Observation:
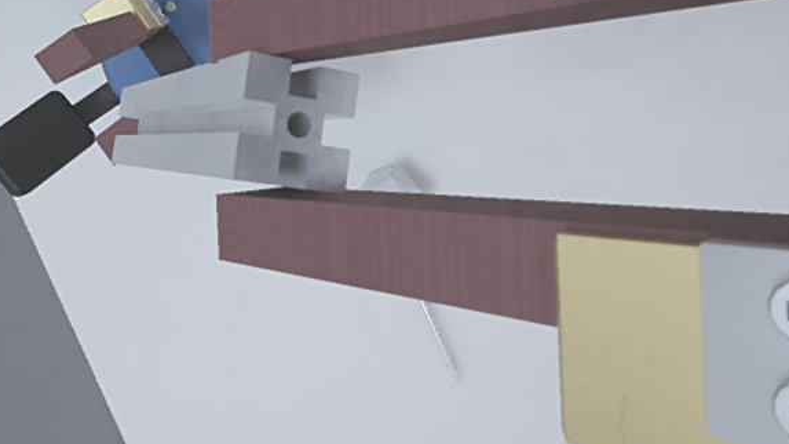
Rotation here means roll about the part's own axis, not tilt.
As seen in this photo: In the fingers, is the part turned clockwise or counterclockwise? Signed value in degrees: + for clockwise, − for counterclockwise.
11
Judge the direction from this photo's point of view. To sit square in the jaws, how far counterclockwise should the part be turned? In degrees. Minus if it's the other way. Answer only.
11
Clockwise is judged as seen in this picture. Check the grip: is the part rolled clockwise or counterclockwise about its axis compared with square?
Clockwise
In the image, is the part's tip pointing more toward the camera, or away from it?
Away
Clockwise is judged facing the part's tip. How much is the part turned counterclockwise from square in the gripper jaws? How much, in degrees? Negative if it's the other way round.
11
